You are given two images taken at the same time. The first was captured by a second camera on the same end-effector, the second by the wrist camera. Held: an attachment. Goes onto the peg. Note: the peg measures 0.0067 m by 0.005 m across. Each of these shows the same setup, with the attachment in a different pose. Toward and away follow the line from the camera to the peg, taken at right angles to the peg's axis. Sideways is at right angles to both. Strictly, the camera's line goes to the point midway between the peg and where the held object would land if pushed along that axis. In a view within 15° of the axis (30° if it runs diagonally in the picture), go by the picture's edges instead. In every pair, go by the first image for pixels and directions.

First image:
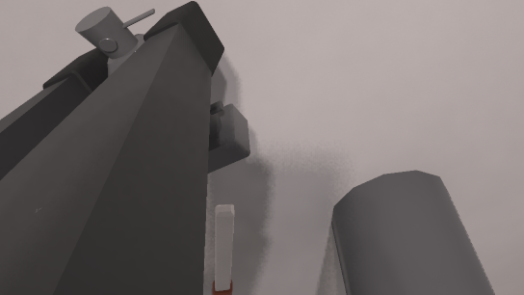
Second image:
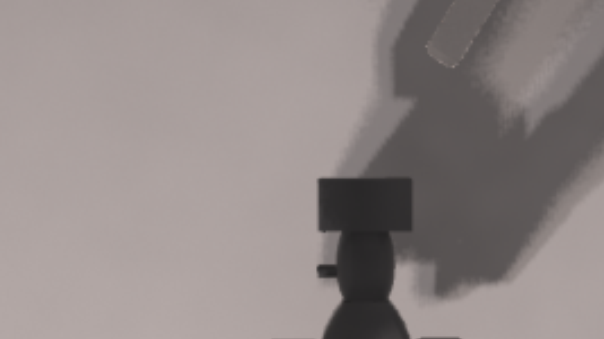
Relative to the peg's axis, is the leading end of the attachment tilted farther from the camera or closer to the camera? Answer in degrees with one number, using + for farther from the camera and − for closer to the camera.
3.1
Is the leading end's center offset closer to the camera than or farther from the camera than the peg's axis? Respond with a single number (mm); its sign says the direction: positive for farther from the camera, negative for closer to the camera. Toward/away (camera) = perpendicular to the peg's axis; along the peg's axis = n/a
7.8
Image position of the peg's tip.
[225, 208]
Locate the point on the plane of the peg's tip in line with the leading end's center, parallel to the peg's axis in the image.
[224, 190]

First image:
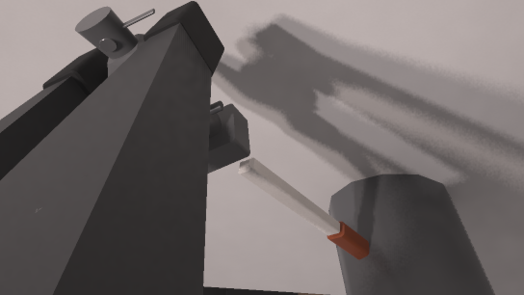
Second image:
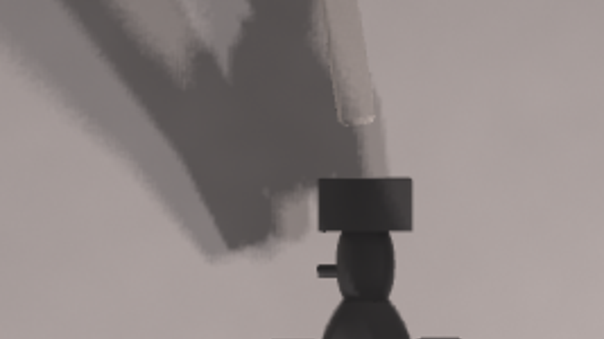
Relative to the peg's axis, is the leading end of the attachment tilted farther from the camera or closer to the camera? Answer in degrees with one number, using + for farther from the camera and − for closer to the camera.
7.0
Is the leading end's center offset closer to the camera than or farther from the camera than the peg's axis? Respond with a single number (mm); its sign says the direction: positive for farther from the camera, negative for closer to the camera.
1.0
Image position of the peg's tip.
[244, 164]
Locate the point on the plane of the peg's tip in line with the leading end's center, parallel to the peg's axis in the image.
[244, 160]

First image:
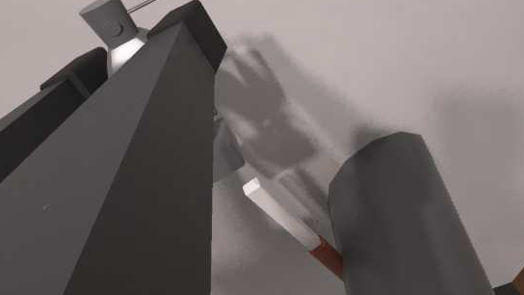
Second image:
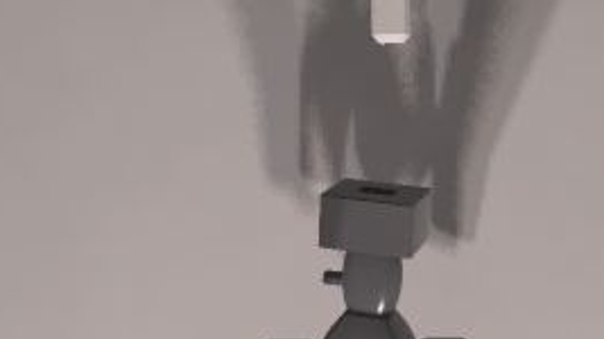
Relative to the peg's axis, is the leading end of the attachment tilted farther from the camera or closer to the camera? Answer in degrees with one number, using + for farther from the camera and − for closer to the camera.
-7.2
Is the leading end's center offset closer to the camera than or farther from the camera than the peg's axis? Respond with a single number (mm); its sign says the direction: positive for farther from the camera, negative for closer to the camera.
-8.3
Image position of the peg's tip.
[249, 184]
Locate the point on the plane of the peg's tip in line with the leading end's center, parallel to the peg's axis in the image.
[258, 200]

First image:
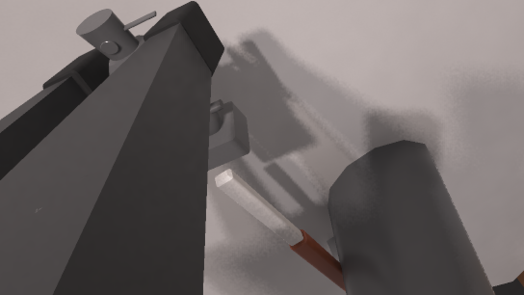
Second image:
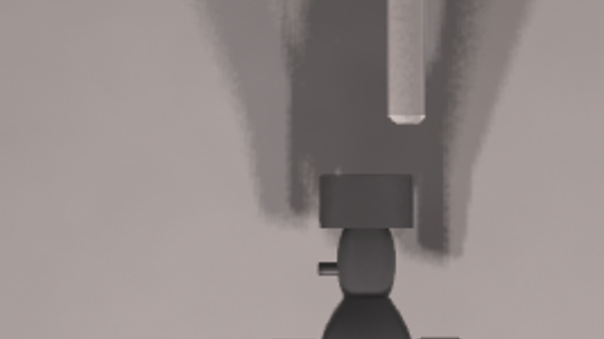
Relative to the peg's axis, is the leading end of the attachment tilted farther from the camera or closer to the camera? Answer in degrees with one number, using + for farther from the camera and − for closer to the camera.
1.4
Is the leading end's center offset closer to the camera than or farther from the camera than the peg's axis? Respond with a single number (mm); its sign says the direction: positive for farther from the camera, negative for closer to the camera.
-0.8
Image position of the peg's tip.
[221, 176]
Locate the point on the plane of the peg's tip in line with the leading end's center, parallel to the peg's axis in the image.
[240, 157]

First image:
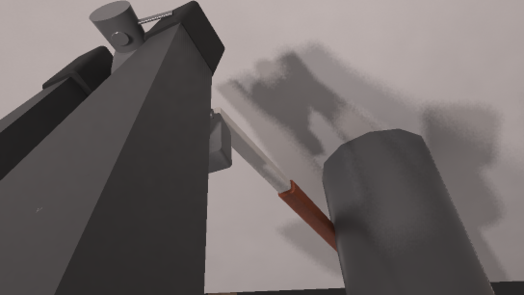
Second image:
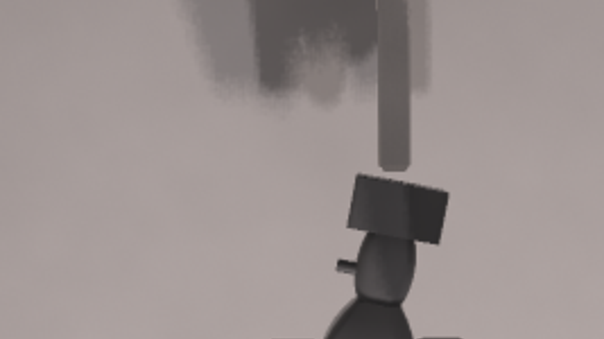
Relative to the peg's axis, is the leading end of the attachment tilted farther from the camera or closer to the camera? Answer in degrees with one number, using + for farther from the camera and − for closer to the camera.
5.0
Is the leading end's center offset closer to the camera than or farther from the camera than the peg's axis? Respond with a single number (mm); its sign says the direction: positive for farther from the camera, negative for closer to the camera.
-17.1
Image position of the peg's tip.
[211, 112]
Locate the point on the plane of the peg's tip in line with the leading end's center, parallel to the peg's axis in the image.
[209, 158]
